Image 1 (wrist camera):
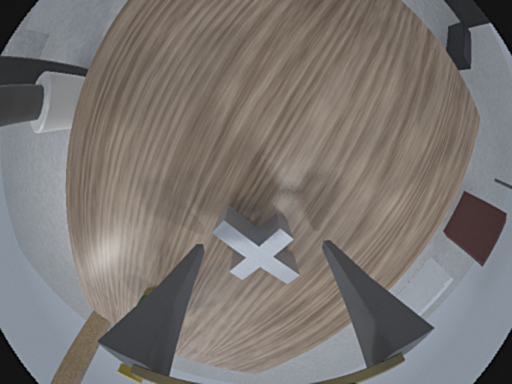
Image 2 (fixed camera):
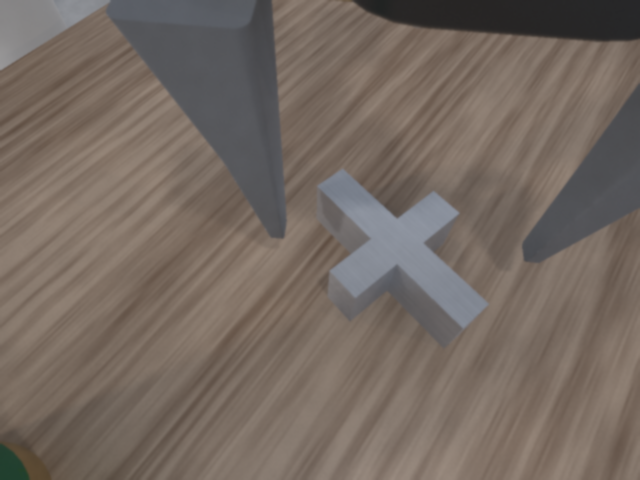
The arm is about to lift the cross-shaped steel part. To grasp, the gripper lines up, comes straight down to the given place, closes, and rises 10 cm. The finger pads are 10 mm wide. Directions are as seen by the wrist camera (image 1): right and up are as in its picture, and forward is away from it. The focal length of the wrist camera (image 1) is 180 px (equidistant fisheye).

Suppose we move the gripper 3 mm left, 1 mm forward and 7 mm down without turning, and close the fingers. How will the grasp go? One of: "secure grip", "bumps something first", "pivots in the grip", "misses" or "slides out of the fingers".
secure grip
